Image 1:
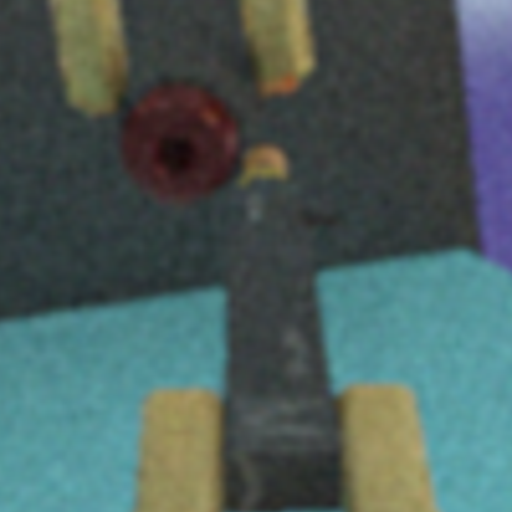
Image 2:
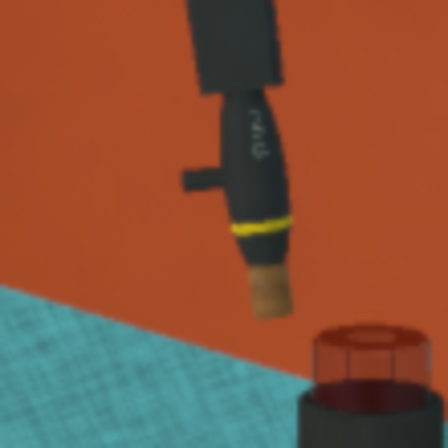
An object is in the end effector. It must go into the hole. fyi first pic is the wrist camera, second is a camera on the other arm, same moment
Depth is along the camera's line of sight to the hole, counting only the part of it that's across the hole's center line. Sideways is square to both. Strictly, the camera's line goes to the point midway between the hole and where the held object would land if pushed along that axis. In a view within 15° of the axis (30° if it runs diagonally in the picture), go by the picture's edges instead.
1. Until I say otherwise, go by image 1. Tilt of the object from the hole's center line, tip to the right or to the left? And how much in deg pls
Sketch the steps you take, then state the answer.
Tip at [264, 164]
50 mm back along its center line: [277, 391]
If it were straight, that would be at [191, 383]
The difference has a component of 83.1 px to the right
At about 12.74 px/mm, that's 83.1 / 12.74 = 6.5 mm
Its back end leans asin(6.5 / 50) = 7° that way, so its tip points to the left
=> left, 7 deg

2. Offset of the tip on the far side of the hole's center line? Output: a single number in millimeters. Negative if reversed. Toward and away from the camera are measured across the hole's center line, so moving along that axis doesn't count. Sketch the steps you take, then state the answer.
Image 1: tip at [264, 164], hole at [174, 155]
Image 2: tip at [273, 315], hole at [371, 336]
Let g be the gap along the axis, d the offset away from image 1's camera, and s the offset to the right in image 1
s ≈ 8.8 mm
In image 1 it looks -3.0 mm out along the axis: 0.37 g + 0.93 d - 0.05 s = -3.0
In image 2 it looks 2.0 mm out along the axis: 0.97 g + 0.21 d + 0.11 s = 2.0
Solving: g = 1.8 mm, d = -3.5 mm
=> -3.5
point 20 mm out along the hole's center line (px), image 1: [140, 228]
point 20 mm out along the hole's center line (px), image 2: [373, 127]
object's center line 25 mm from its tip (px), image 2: [238, 53]
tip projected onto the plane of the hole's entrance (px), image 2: [273, 333]
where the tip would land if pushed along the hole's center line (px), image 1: [266, 158]

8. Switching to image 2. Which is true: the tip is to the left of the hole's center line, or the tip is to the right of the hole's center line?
left

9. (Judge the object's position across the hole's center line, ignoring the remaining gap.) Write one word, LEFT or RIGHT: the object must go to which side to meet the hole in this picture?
RIGHT
